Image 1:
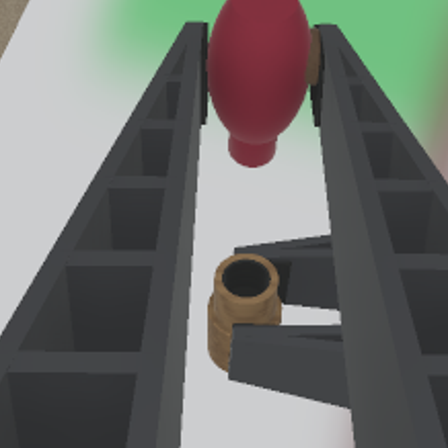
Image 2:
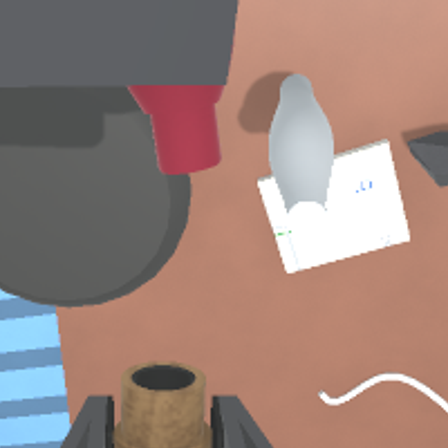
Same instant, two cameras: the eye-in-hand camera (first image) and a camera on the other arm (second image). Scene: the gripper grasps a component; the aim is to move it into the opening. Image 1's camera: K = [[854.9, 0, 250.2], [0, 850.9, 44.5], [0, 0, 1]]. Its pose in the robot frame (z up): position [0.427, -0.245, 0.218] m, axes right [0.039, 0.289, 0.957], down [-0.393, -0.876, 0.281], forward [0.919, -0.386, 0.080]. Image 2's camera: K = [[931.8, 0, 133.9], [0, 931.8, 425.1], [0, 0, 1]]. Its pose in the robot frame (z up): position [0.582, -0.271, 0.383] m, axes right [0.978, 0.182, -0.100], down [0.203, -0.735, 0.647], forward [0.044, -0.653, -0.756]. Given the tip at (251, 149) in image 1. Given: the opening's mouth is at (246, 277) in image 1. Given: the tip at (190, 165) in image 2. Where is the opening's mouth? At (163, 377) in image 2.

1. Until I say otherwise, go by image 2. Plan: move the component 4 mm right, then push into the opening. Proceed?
Not yet. That move goes the wrong way. Tilt the component's tail end 10° right, pivoting on its tip. Shift the component 4 mm left. Then slide it straight in.
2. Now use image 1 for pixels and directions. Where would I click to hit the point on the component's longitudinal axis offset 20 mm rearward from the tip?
(257, 87)
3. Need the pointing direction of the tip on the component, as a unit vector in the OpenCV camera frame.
[-0.05, 0.71, 0.70]
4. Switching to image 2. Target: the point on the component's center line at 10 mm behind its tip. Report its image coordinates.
(181, 102)
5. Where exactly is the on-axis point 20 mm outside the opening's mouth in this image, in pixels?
(165, 270)
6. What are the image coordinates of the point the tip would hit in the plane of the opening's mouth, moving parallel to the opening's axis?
(185, 377)
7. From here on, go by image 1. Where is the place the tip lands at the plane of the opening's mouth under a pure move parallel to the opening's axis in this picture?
(246, 265)
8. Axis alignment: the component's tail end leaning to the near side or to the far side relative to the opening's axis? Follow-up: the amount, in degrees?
10° to the near side
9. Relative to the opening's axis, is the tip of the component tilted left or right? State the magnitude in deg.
1° left
